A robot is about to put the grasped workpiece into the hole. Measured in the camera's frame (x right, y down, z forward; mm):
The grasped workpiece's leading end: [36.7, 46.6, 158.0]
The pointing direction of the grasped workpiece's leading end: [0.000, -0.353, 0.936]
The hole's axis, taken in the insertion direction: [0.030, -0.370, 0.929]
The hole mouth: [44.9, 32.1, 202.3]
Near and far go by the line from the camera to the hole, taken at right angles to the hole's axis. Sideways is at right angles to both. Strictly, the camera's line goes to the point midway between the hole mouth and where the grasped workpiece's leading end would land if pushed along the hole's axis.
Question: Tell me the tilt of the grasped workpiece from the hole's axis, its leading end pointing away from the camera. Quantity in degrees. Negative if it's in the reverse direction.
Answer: 0
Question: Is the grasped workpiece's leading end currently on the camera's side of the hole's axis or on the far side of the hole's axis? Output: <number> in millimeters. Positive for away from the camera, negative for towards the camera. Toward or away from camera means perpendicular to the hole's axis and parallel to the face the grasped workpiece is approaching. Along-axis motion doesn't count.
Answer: -5.0
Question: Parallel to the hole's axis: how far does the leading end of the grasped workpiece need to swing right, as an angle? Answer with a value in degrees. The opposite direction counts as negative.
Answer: 2
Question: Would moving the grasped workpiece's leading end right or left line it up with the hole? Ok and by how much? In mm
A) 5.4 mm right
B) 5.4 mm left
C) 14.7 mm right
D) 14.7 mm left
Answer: A
